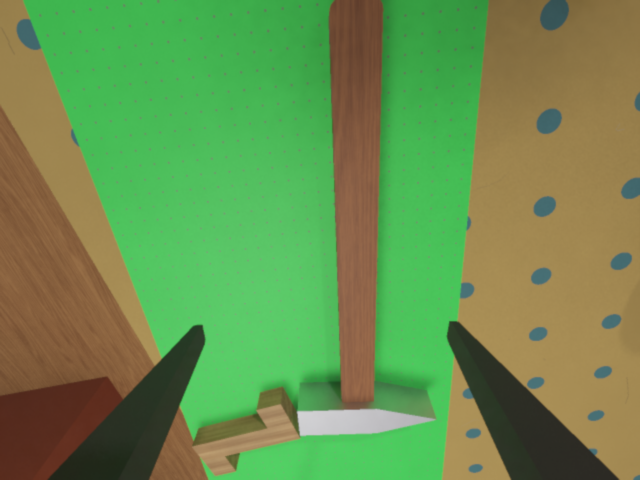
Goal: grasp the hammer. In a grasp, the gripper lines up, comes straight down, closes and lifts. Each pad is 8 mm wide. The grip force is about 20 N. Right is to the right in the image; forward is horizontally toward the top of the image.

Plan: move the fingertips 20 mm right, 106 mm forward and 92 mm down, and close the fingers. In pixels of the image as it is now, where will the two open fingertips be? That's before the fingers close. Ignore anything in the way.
(277, 12) and (460, 7)

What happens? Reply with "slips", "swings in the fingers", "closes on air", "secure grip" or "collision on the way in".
swings in the fingers

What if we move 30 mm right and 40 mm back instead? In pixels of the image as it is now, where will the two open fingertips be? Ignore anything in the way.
(295, 412) and (508, 409)

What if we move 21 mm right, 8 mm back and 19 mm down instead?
(273, 316) and (481, 313)
